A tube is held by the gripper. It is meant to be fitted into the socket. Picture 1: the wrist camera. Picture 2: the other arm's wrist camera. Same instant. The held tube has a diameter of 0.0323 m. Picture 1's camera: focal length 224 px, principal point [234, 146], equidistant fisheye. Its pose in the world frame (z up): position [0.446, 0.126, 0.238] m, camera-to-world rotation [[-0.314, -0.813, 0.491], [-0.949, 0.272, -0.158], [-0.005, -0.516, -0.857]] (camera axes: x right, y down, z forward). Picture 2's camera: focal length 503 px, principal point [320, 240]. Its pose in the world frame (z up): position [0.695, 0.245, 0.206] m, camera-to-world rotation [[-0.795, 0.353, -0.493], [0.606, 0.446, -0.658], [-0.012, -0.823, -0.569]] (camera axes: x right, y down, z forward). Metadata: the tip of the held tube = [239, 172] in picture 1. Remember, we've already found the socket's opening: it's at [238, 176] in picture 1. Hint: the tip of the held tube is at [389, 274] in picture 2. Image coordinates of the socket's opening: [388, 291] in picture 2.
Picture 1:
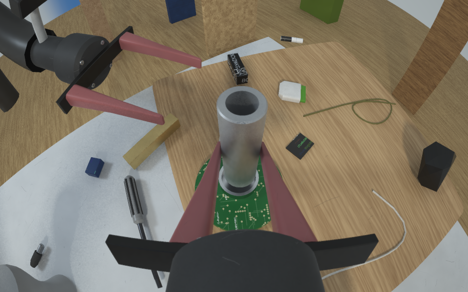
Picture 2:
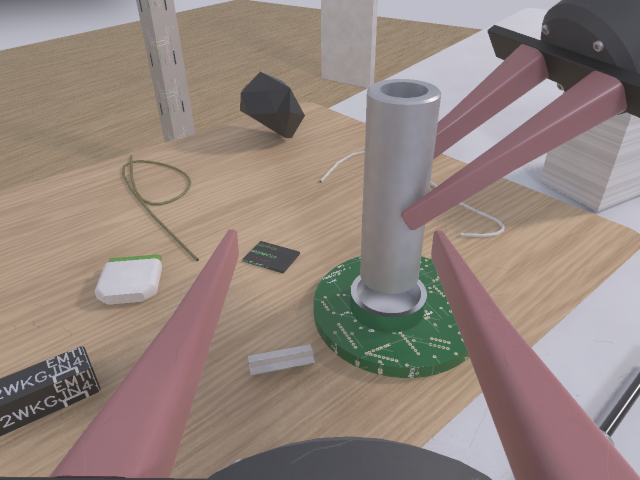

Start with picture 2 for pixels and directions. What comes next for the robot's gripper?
It's lined up and straight, so slide it straight in.
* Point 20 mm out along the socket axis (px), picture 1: [238, 168]
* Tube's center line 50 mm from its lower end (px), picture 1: [240, 147]
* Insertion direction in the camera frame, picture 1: [0.01, 0.52, 0.86]
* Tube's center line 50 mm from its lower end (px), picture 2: [395, 196]
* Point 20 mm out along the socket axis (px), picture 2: [391, 262]
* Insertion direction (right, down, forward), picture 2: [0.01, 0.82, 0.57]
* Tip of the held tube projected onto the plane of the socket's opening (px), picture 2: [387, 289]
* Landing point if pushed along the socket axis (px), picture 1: [239, 176]
